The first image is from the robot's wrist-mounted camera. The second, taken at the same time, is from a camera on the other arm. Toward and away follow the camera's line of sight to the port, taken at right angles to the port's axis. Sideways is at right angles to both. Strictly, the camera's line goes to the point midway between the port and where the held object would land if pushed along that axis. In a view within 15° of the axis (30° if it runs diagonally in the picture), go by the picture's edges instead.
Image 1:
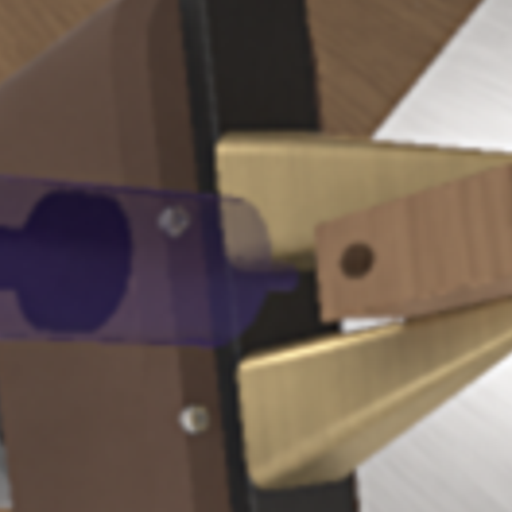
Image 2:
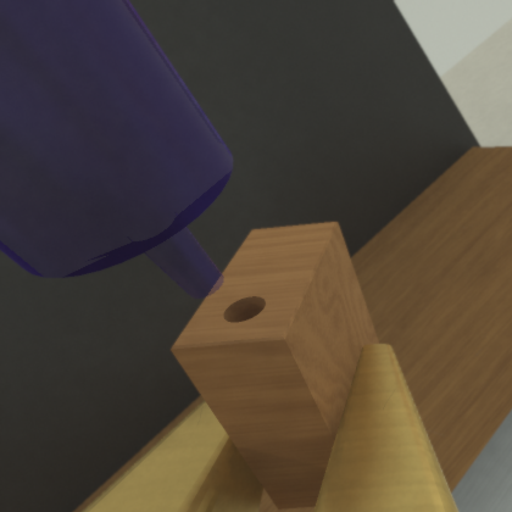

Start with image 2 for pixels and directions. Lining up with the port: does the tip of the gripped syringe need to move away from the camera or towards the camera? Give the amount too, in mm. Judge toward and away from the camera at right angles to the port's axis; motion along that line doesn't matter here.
away, 5 mm
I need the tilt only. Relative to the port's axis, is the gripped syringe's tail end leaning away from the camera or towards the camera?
towards
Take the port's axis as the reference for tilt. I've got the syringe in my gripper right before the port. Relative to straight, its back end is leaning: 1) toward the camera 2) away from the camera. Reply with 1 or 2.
1
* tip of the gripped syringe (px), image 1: (287, 277)
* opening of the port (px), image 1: (356, 261)
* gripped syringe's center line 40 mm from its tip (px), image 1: (36, 260)
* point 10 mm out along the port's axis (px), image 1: (311, 260)
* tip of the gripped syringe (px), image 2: (206, 285)
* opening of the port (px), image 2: (244, 309)
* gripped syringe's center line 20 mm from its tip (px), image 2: (57, 120)
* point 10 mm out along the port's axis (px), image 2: (209, 241)
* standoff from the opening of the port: 8 mm
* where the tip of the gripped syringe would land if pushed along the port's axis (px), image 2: (236, 337)
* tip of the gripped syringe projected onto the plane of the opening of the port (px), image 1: (322, 277)
